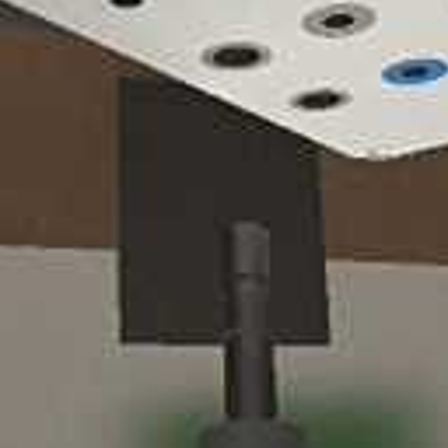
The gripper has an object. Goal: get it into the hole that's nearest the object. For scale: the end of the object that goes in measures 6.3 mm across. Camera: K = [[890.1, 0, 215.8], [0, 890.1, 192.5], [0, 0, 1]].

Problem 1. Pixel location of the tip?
(243, 229)
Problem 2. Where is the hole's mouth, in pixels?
(236, 57)
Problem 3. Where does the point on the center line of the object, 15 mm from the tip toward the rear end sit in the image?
(247, 326)
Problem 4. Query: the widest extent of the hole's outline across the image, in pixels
49 px
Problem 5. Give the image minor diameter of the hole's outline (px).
20 px
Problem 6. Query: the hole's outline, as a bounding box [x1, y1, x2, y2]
[211, 46, 261, 67]
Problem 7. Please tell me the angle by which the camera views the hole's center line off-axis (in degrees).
66°
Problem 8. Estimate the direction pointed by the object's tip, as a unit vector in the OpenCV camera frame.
[-0.02, -0.80, 0.60]
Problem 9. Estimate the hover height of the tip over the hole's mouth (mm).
23.7 mm
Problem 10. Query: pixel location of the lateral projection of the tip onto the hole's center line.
(243, 222)
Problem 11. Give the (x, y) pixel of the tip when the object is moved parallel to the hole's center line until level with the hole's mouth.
(236, 68)
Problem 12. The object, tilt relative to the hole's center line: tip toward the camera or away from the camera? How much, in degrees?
Away, 21°
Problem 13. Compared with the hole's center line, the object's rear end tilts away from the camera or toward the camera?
Toward
